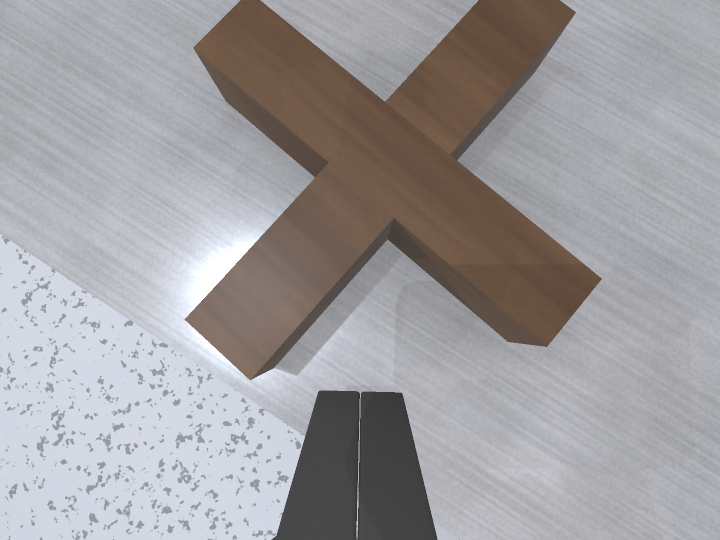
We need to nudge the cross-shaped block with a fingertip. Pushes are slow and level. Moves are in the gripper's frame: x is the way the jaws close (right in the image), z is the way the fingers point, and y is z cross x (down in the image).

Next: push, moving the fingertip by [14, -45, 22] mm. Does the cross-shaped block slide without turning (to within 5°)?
No

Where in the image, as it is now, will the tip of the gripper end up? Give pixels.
[427, 186]
